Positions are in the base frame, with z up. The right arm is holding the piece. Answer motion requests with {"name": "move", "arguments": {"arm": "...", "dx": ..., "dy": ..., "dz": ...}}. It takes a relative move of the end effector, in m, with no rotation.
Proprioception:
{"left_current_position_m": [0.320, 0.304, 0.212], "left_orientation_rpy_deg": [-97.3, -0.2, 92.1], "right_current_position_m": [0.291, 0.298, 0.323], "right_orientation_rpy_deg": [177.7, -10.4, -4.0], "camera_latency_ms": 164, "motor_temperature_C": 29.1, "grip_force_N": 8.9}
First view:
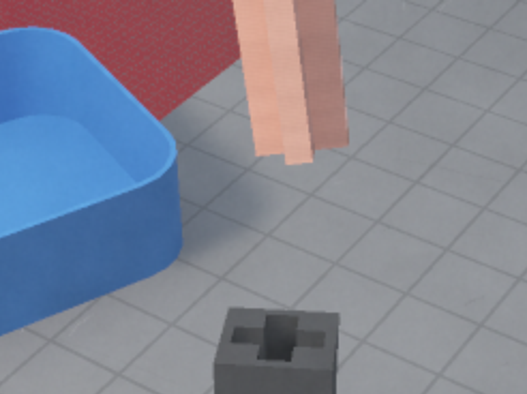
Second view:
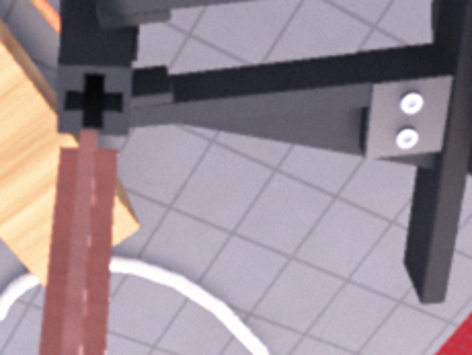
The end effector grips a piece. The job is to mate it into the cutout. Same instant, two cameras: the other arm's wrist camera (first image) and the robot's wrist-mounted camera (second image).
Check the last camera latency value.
164 ms
